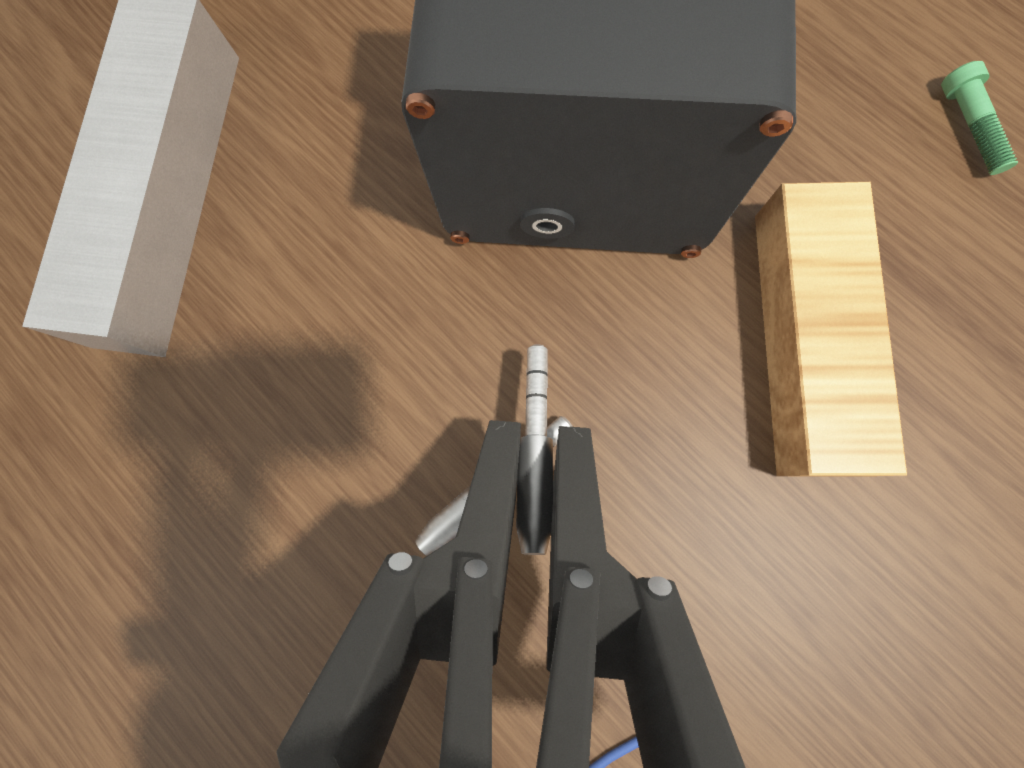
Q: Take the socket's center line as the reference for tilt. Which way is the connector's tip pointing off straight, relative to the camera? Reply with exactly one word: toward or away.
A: away

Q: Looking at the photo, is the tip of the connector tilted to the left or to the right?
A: To the left.

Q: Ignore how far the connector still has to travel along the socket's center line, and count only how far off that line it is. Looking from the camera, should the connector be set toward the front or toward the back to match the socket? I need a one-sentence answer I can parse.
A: It should be set toward the front.
